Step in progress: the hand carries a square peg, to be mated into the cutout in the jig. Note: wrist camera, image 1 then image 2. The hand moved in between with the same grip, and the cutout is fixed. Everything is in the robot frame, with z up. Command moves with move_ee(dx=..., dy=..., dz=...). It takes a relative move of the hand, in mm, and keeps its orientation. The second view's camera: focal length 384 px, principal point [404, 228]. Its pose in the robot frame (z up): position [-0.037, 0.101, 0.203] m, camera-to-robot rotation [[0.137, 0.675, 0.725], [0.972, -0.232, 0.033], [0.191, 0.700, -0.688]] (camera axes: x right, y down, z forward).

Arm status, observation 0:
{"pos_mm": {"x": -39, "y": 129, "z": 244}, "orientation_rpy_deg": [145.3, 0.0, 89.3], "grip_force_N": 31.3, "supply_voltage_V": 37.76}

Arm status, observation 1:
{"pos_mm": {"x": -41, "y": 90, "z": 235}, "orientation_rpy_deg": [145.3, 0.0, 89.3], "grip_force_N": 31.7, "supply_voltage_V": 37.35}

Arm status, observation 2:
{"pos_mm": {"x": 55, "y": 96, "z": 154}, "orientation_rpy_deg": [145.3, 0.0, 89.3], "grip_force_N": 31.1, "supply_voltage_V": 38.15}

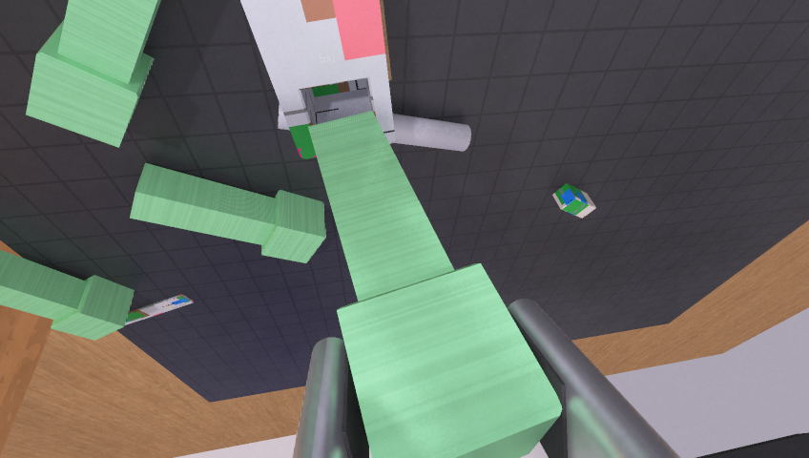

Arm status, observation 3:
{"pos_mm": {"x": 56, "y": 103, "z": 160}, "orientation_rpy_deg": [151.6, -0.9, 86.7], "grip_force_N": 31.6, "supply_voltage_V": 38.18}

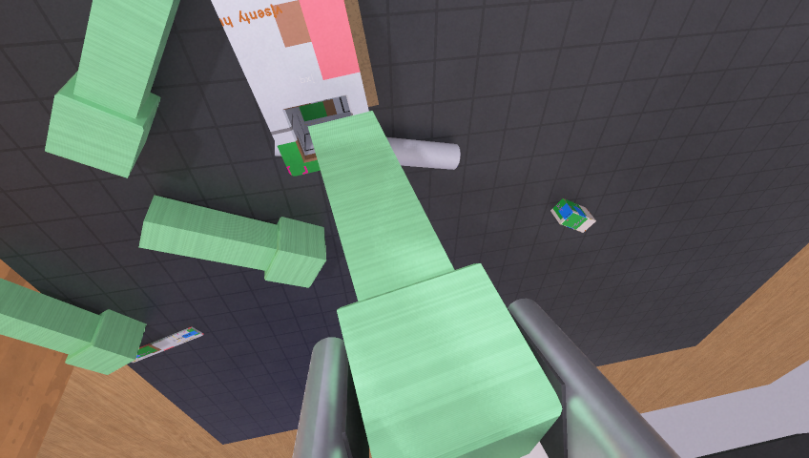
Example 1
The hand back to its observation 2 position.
move_ee(dx=-1, dy=-7, dz=-6)
